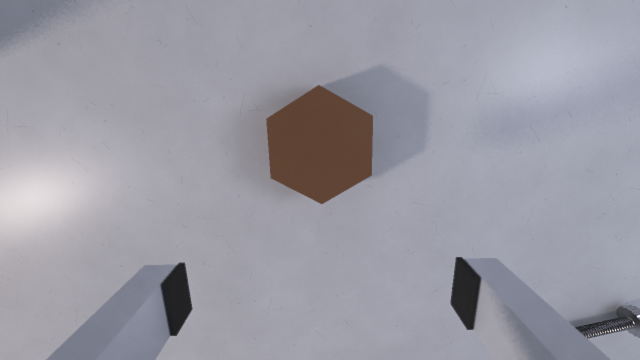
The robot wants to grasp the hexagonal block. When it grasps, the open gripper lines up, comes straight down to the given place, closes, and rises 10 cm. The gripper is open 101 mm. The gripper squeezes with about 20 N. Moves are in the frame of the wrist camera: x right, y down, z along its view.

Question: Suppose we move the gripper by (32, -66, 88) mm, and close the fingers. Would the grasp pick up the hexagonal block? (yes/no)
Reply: no

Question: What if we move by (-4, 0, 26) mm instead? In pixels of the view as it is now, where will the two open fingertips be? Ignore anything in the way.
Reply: (206, 265) and (419, 261)

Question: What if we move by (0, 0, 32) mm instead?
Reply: (218, 262) and (422, 258)

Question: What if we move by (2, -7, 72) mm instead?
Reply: (243, 233) and (403, 230)

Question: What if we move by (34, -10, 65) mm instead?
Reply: (294, 230) and (460, 227)

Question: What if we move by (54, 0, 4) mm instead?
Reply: (329, 282) and (582, 277)

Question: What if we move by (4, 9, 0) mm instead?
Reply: (198, 309) and (461, 303)

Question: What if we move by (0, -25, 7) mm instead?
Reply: (197, 218) and (444, 213)

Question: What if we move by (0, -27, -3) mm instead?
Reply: (185, 216) and (456, 211)
